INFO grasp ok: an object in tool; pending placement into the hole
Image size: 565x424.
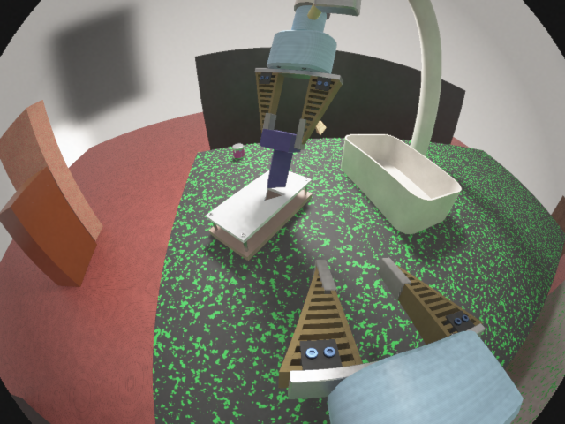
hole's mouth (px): (272, 193)
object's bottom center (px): (273, 185)
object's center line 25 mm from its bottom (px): (276, 168)
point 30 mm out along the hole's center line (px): (271, 175)
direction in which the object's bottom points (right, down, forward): [-0.20, 0.88, 0.43]
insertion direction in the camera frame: [0.02, 0.72, 0.69]
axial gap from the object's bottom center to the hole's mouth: 8.7 mm
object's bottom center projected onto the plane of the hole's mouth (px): (273, 190)
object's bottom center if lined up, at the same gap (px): (272, 188)
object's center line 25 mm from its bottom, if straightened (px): (272, 170)
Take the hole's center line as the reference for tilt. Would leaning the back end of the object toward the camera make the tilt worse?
No
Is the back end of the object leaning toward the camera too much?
No
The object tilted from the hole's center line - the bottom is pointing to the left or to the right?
left
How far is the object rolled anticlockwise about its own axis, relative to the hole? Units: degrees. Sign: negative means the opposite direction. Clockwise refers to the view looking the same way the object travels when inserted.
8
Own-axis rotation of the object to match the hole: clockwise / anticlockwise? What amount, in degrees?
8° clockwise
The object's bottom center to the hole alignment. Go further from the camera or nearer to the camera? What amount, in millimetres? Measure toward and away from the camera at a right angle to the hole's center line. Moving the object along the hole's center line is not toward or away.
Hard to tell from this view: probably between 13.0 mm nearer and 3.0 mm nearer. I'd look again from closer, or from another side.
